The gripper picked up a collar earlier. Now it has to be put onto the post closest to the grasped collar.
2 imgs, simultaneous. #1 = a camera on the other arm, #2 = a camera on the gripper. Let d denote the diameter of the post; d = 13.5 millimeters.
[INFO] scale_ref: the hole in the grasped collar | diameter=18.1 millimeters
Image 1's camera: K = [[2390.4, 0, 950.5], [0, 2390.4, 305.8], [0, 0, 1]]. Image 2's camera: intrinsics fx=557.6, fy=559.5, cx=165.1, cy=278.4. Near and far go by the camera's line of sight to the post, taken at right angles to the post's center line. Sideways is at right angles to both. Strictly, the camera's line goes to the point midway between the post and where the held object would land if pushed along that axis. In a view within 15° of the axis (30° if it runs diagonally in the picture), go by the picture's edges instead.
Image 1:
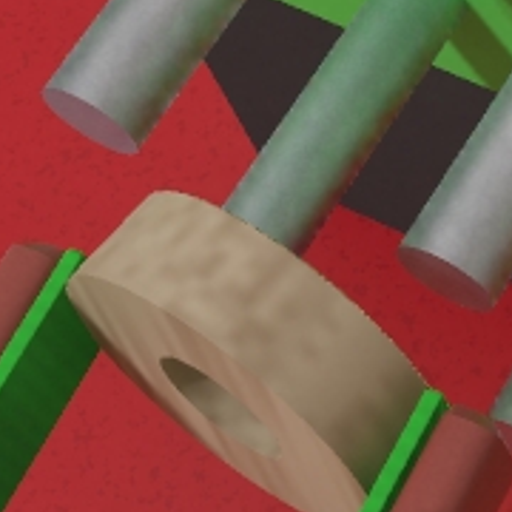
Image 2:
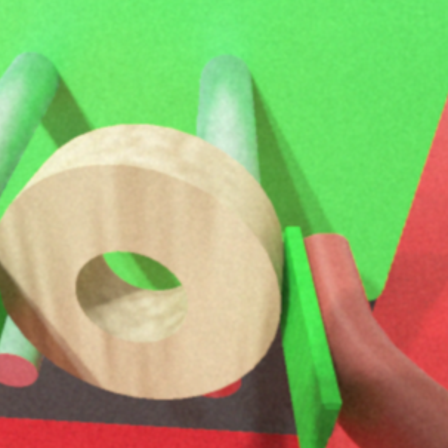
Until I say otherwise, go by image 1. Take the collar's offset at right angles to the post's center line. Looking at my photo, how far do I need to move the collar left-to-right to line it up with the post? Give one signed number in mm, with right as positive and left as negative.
+11.8 mm
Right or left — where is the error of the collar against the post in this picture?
Left
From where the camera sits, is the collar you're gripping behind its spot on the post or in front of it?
Behind
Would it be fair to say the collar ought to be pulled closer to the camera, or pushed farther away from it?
pulled
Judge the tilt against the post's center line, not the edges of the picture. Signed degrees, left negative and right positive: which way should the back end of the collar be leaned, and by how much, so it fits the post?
+8°
